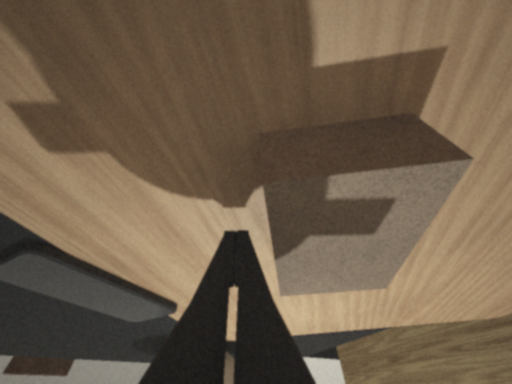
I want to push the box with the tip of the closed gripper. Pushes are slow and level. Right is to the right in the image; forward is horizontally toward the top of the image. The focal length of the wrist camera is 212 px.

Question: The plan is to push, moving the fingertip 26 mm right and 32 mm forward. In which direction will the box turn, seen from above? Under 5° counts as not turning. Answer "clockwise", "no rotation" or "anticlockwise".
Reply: clockwise
